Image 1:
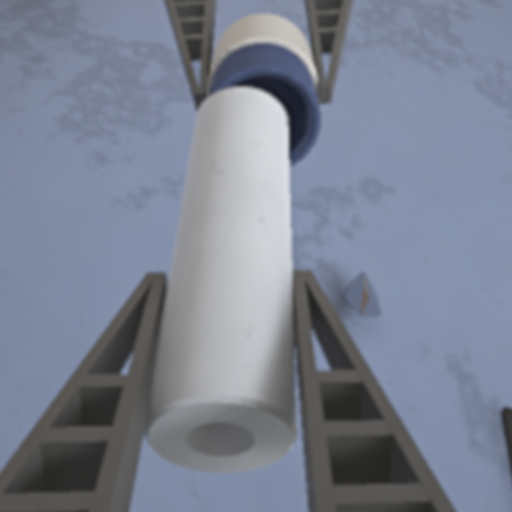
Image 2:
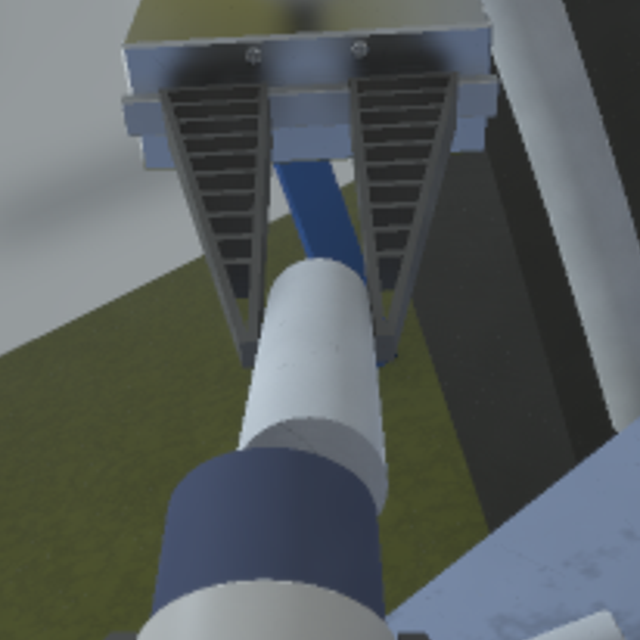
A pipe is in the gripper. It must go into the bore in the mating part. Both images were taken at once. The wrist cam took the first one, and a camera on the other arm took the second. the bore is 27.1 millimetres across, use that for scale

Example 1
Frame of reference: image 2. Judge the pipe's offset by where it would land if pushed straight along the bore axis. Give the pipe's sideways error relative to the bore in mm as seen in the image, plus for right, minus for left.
+6.0 mm
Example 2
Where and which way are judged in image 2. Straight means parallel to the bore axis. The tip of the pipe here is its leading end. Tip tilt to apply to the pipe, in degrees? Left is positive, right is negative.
-2.1°
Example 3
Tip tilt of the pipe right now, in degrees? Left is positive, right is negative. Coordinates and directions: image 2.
+2.1°
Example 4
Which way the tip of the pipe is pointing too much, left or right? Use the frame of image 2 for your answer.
It points too much to the left.
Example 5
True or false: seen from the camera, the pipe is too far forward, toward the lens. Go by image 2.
True
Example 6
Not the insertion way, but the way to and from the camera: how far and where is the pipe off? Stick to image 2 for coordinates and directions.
2.0 mm too close to the camera
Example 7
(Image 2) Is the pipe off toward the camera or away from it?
toward
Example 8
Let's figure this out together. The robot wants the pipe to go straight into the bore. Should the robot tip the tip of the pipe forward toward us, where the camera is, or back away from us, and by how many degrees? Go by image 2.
Back away from us, 15.8 degrees.
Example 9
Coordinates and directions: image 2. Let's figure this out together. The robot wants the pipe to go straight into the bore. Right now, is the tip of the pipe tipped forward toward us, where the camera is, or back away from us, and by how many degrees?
Forward toward us, 15.8 degrees.
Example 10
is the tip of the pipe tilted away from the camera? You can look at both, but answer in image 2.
no
